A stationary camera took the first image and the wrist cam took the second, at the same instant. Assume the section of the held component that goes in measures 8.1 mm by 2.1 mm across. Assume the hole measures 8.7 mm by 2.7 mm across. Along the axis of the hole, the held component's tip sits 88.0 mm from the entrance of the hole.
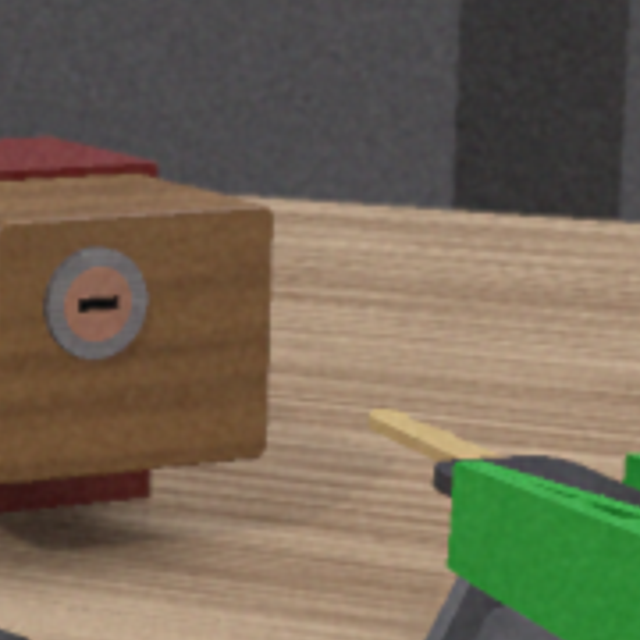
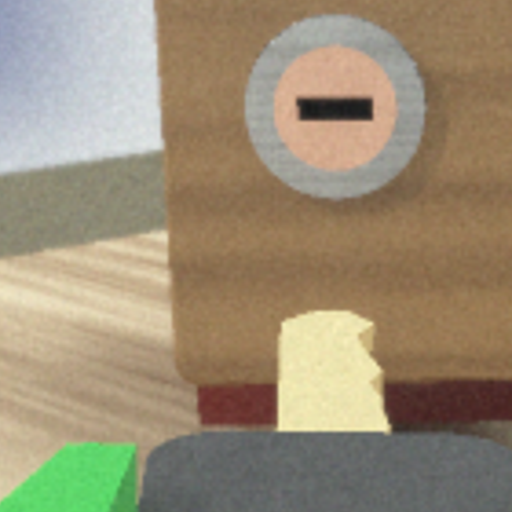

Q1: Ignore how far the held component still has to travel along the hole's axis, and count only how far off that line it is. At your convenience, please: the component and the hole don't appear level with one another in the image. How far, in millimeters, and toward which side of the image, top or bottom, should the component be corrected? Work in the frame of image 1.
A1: Toward the top, 3 mm
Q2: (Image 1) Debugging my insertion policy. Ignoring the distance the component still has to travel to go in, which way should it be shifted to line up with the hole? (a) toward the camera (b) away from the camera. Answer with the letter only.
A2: a
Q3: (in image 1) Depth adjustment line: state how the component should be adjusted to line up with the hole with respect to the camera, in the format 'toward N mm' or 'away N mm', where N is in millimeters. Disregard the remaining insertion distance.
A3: toward 3 mm
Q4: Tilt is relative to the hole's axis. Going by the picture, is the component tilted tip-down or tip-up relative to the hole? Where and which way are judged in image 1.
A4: tip-up
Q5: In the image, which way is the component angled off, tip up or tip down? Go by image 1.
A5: Tip up
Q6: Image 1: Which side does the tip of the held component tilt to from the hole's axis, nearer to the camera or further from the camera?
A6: Nearer
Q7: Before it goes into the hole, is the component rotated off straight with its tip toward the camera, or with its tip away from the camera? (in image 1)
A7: It's rotated with its tip toward the camera.
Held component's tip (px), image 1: (378, 415)
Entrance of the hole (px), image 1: (98, 304)
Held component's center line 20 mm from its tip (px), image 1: (455, 452)
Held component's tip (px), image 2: (332, 323)
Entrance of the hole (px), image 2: (335, 108)
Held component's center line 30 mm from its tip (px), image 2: (335, 463)
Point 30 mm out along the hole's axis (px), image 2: (326, 153)
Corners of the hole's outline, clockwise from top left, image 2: (296, 97), (372, 96), (373, 119), (297, 121)
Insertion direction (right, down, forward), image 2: [-0.01, -0.36, 0.93]
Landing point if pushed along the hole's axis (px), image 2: (355, 141)
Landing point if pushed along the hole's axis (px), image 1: (108, 323)
